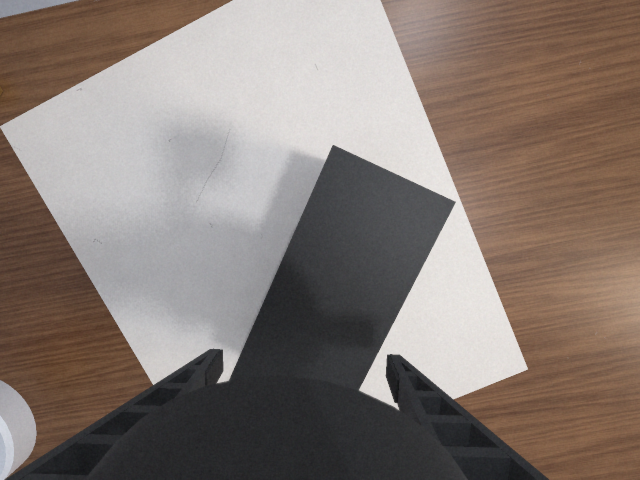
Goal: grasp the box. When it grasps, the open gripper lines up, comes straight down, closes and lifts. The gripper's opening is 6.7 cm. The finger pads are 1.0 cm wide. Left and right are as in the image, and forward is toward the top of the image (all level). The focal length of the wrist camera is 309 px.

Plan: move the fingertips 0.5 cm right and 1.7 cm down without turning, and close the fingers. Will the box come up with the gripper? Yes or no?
No

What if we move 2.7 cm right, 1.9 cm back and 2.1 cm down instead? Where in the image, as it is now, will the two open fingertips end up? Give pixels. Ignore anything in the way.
(294, 373) and (432, 378)

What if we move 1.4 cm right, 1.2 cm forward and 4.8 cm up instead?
(216, 417) and (482, 426)

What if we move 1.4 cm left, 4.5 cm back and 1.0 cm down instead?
(204, 437) and (348, 442)

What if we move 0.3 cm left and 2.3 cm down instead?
(232, 335) and (371, 339)

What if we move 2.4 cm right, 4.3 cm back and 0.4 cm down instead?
(283, 444) and (434, 449)

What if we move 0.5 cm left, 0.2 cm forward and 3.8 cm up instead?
(163, 426) and (396, 434)

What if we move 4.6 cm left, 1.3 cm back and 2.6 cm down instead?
(149, 355) and (282, 359)

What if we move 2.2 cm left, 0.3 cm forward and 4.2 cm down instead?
(207, 313) and (330, 317)
